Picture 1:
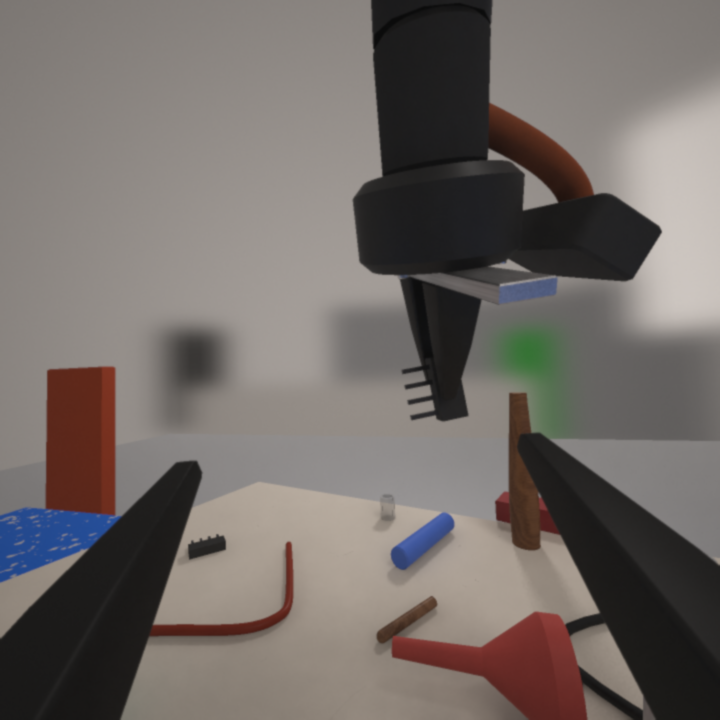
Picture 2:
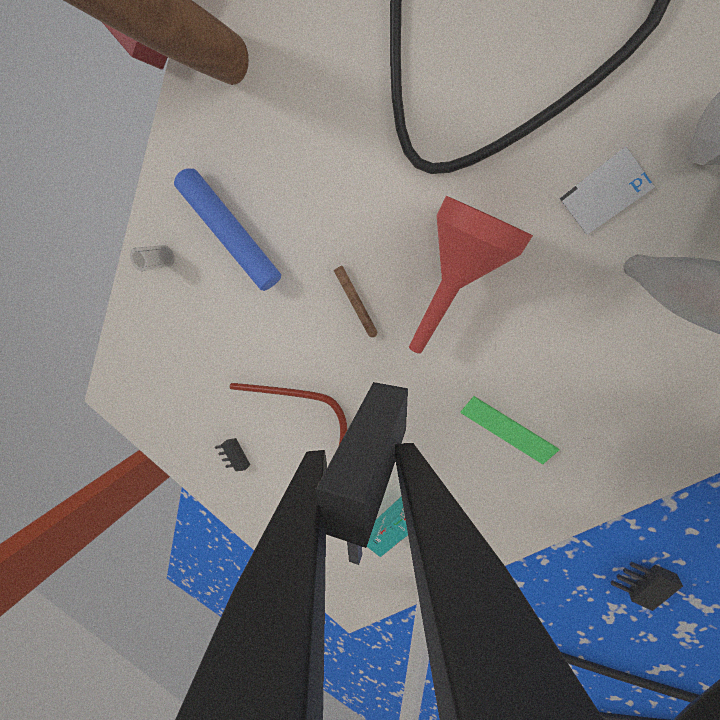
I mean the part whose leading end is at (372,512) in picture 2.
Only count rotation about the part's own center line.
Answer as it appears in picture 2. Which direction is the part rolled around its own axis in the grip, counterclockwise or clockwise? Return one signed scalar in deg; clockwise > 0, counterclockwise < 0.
+23
